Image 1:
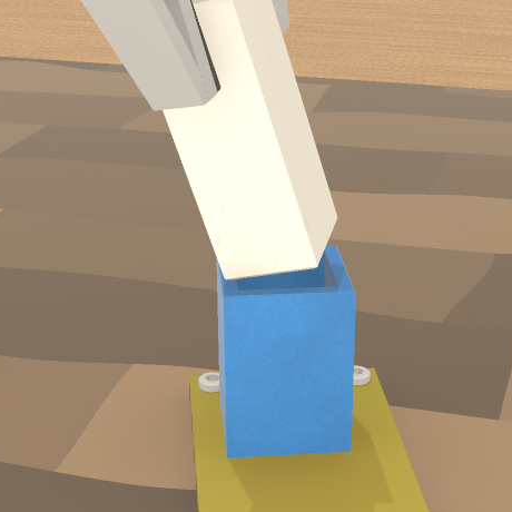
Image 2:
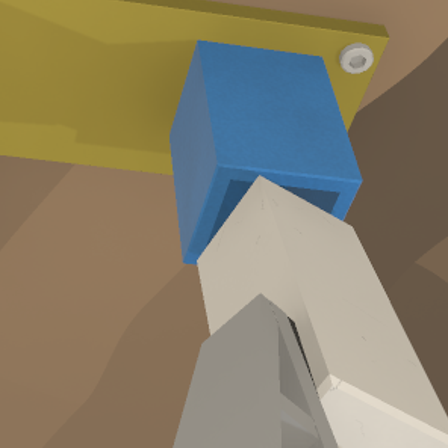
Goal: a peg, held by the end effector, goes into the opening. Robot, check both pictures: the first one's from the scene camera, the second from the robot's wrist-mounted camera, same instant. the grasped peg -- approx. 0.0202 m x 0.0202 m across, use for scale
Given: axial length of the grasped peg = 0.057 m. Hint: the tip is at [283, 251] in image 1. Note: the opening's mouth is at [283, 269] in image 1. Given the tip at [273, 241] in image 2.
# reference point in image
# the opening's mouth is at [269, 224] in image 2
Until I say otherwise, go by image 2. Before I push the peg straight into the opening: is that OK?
No. Tilt the peg's back end 3.6 degrees to the left and 17.3 degrees away from the viewer, pivoting on its tip. Turn it 21.0 degrees anticlockwise, as seen from its back end. Then slide it straight in.
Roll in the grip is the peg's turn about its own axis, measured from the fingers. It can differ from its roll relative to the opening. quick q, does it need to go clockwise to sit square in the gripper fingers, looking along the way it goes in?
yes
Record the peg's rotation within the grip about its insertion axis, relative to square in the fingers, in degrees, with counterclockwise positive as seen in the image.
+12.1°
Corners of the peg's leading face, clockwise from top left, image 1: [253, 235], [334, 223], [315, 268], [230, 280]
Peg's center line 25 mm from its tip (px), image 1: [247, 143]
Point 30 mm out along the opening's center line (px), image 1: [283, 129]
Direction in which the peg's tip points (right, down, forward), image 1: [0.28, 0.82, 0.49]
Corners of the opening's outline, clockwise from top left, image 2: [230, 179], [340, 192], [305, 266], [202, 255]
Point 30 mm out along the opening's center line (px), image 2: [298, 362]
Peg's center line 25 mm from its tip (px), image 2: [300, 322]
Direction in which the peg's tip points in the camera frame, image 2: [0.00, -0.36, 0.93]
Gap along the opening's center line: 4.1 mm
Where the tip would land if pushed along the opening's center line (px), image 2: [269, 225]
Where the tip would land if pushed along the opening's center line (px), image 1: [283, 269]
